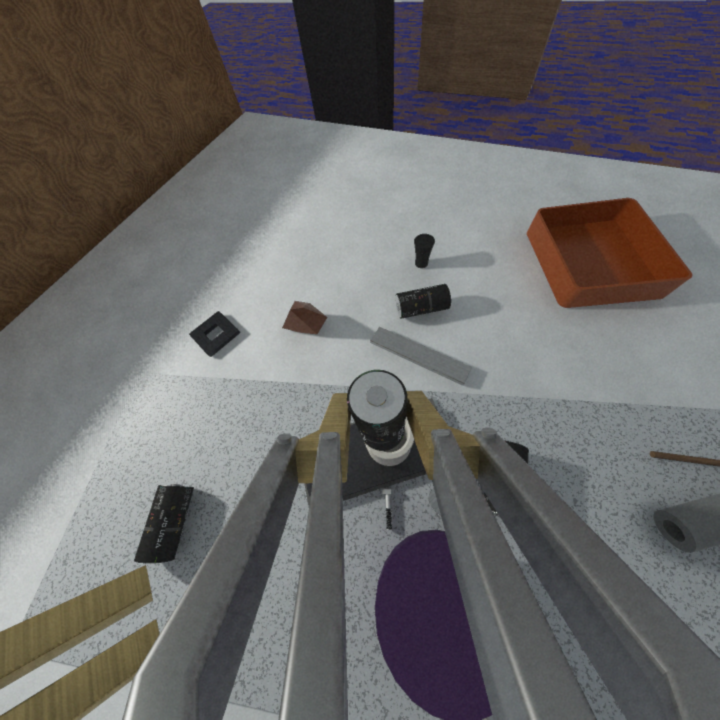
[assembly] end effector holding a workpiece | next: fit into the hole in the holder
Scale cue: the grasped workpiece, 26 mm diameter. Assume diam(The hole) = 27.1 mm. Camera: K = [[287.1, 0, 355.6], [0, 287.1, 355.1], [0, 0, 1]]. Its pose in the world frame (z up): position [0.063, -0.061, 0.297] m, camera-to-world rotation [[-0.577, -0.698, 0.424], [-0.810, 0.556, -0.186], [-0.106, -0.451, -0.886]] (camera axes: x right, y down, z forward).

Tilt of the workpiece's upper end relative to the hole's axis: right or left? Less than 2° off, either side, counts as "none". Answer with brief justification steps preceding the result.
Tip at (381, 427)
50 mm back along its center line: (376, 396)
If it were straight, that would be at (378, 400)
The difference has a component of 2.1 px left
At about 2.36 px/mm, that's 2.1 / 2.36 = 0.9 mm
Its upper end leans asin(0.9 / 50) = 1° that way, so its tip points right
Answer: none
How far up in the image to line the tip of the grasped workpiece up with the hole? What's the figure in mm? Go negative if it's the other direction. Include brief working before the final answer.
Tip at (381, 427), hole at (388, 431)
Gap along the axis ≈ 36.2 mm
Pushed straight in, it lands at (383, 439)
Its miss has a component of 7.9 px down in the image
Scale that way ≈ 1.47 px/mm
Offset = 7.9 / 1.47 = 5.4 mm
Answer: +5.4
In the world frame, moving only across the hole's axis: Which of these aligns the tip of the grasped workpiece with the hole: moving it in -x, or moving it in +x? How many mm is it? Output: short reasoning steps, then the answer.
Move right ≈ 3.7 mm, along [-0.58, -0.81, 0.00]
Move down in the image ≈ -5.4 mm, along [-0.81, 0.58, 0.00]
x: 3.7 × -0.58 + -5.4 × -0.81 = 2.2 mm
Answer: +x, 2.2 mm
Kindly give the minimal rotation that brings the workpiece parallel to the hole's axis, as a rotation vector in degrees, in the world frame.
[-1, -2, 0]
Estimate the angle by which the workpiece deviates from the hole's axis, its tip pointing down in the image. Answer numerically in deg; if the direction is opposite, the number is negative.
+2
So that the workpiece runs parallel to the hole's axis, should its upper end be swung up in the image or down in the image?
down
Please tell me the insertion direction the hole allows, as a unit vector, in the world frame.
[0.00, 0.00, -1.00]
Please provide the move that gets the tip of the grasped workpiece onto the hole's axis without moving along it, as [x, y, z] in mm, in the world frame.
[2.2, -6.2, 0.0]
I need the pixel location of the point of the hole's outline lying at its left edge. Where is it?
(368, 432)
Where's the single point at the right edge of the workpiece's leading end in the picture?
(404, 427)
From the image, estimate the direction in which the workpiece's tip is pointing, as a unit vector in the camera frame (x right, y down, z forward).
[0.12, 0.49, 0.87]
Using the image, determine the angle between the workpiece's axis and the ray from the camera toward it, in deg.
15°
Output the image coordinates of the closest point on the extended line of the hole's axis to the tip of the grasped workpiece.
(388, 418)
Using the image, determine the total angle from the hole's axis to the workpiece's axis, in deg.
3°
